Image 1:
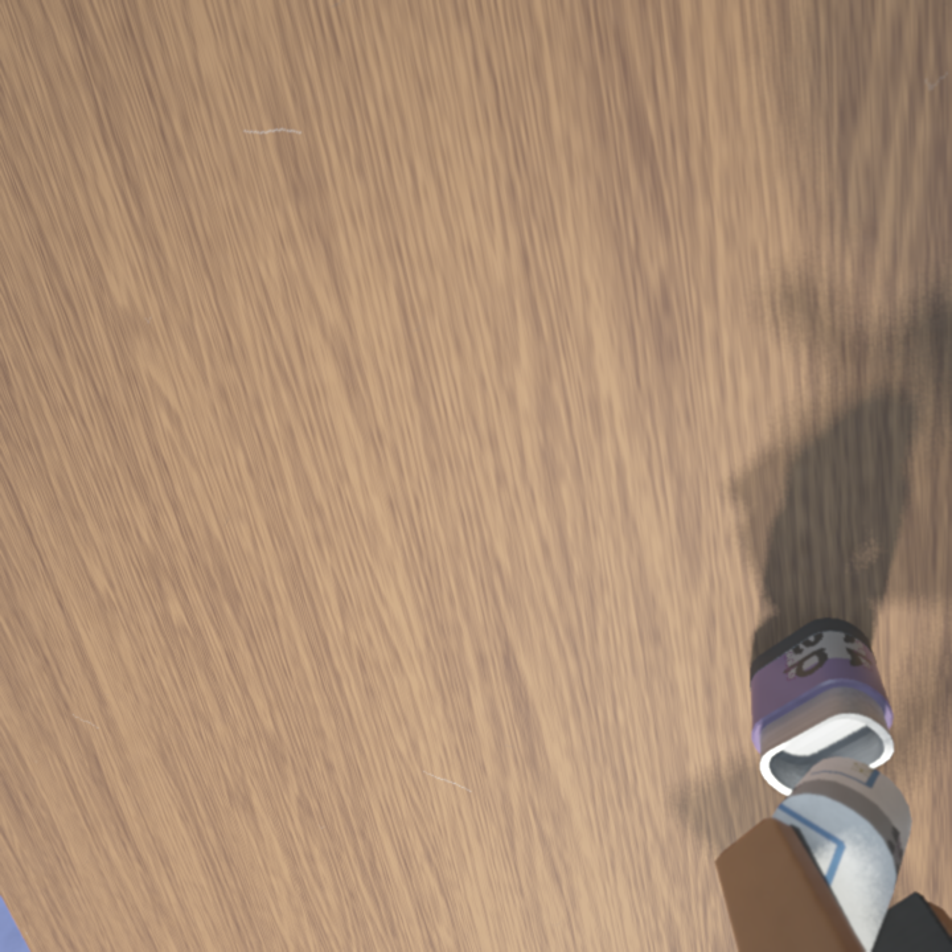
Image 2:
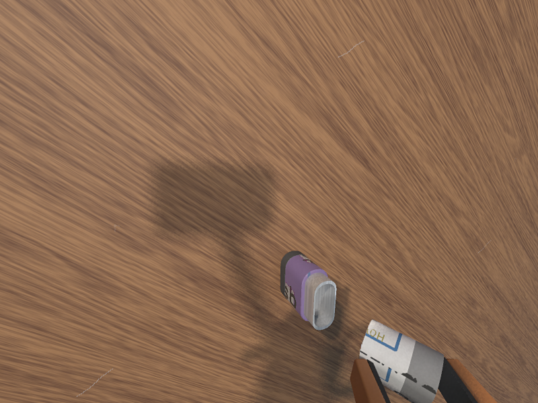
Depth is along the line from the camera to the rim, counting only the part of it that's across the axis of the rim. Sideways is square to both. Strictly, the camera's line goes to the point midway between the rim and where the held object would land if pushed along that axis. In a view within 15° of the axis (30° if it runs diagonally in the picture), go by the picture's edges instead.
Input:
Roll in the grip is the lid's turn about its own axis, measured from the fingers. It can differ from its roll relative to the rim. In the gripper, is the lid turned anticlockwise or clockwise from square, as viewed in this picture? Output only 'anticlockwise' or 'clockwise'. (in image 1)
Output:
anticlockwise
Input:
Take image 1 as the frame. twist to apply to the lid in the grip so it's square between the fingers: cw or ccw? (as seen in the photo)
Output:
cw
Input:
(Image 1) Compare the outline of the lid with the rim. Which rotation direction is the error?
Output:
Counterclockwise
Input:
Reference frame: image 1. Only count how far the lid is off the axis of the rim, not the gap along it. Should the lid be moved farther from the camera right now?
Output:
Yes
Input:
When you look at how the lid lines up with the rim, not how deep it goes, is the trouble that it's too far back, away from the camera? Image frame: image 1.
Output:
No
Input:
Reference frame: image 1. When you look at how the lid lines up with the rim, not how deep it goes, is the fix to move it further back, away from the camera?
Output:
Yes
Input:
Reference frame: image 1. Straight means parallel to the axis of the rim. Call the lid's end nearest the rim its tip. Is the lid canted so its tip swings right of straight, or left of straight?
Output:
Right
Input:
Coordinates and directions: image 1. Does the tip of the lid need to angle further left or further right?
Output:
Further left
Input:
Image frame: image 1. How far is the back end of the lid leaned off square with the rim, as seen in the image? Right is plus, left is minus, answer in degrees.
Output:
-12.5°
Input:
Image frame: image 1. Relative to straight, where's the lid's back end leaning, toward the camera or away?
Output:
It's leaning toward the camera.
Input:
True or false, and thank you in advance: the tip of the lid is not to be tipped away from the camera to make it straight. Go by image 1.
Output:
True
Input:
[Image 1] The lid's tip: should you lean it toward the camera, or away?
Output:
toward
